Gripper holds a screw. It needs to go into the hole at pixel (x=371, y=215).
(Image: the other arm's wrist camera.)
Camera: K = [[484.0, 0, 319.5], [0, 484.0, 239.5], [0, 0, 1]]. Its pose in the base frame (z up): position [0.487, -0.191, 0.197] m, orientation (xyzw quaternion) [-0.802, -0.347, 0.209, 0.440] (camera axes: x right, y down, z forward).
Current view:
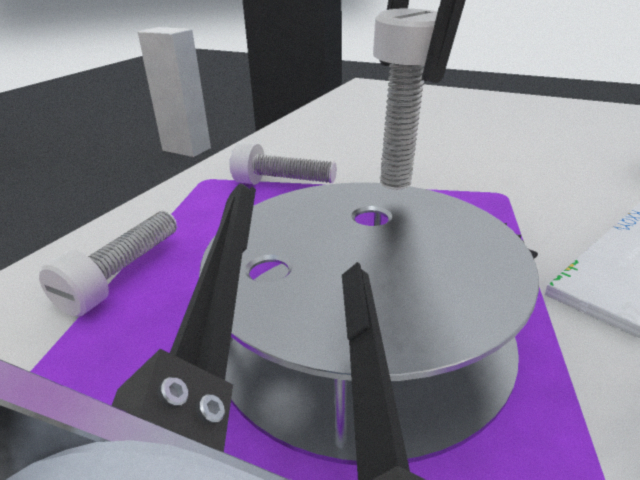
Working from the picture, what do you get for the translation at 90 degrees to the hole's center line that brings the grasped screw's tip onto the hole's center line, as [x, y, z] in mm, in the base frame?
[4.9, -26.4, 0.0]
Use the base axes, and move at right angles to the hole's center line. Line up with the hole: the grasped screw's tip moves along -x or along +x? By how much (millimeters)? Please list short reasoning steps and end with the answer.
Move right ≈ -13.3 mm, along [0.76, 0.65, 0.00]
Move farther from the camera ≈ -23.3 mm, along [-0.65, 0.76, 0.00]
x: -13.3 × 0.76 + -23.3 × -0.65 = 5.0 mm
Answer: 5.0 mm +x
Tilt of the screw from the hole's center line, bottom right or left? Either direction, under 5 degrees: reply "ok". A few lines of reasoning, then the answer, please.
Bottom at (395, 182)
50 mm back along its center line: (403, 103)
If it were straight, that would be at (399, 101)
The difference has a component of 3.8 px right
At about 1.8 px/mm, that's 3.8 / 1.8 = 2.1 mm
Its back end leans asin(2.1 / 50) = 2° that way, so its bottom points left
Answer: ok
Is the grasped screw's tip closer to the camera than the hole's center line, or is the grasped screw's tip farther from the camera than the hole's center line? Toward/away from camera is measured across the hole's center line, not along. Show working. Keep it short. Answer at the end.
Bottom at (395, 182), hole at (371, 215)
Gap along the axis ≈ 11.1 mm
Pushed straight in, it lands at (394, 198)
Its miss has a component of 17.8 px farther from the camera
Scale that way ≈ 0.76 px/mm
Offset = 17.8 / 0.76 = 23.4 mm
Answer: farther
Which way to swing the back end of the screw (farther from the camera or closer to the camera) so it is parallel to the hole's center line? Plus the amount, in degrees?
3 degrees farther
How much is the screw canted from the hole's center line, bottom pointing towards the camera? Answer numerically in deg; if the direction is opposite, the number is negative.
-3
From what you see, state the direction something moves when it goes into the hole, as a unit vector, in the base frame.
[0.00, 0.00, -1.00]
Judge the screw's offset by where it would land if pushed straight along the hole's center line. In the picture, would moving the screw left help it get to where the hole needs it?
Yes
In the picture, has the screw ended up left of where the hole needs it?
No
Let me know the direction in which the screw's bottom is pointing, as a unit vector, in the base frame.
[-0.07, 0.01, -1.00]
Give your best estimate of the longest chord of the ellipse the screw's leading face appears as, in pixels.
29
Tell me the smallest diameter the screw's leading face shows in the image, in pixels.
14
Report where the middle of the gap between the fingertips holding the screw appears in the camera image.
(407, 73)
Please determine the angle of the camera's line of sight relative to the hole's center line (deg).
61
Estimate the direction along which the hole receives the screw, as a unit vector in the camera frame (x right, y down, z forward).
[0.03, 0.85, 0.53]
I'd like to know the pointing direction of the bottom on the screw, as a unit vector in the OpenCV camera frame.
[-0.01, 0.82, 0.57]
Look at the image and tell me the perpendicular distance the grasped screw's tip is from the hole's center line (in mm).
26.8
